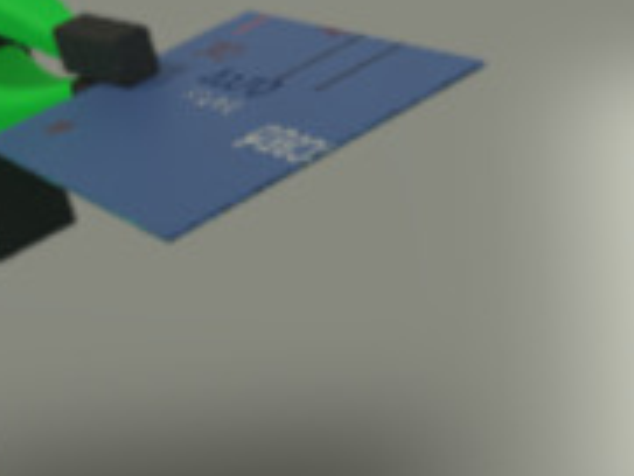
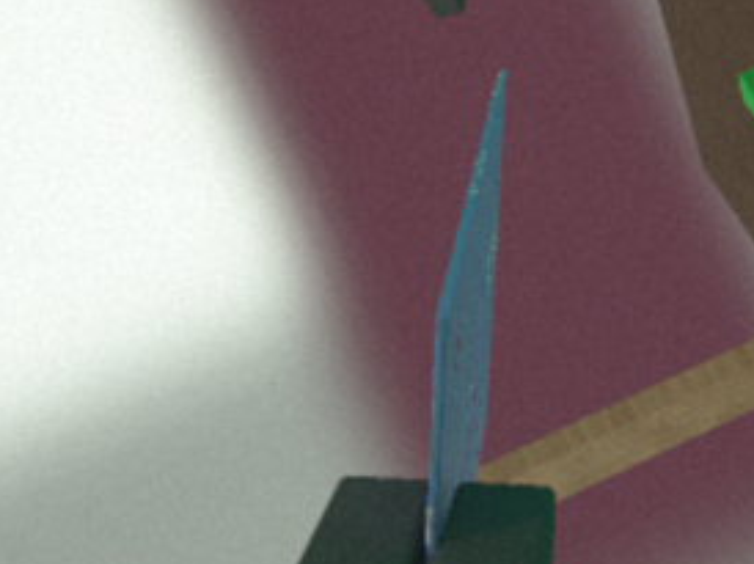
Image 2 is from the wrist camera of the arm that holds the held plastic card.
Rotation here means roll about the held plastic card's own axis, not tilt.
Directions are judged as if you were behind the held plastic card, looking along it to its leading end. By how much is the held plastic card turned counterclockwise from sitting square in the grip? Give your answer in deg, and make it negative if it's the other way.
-2.3
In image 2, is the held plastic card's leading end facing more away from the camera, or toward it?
Away
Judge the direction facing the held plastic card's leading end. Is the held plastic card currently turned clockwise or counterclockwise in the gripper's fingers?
Counterclockwise
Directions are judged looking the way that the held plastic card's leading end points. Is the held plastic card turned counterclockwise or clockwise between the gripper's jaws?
Clockwise
